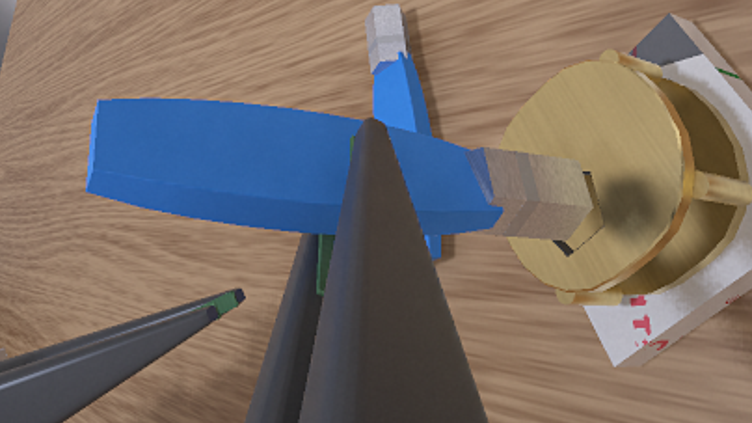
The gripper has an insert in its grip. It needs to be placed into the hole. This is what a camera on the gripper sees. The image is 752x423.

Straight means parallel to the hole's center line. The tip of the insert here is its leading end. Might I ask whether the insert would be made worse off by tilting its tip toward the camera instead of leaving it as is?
Yes
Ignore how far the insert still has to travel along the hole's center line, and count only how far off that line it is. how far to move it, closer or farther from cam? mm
farther, 7.0 mm
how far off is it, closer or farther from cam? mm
closer, 7.0 mm
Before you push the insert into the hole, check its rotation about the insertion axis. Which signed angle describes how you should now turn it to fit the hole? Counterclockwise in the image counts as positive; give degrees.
-6°
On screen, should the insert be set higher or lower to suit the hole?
lower
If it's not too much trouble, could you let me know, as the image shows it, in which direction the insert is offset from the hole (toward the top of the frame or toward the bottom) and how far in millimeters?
Toward the top of the frame, 2.1 mm
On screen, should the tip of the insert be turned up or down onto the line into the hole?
down
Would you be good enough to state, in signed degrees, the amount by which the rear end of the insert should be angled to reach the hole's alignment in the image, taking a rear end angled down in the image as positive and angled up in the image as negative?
-2°
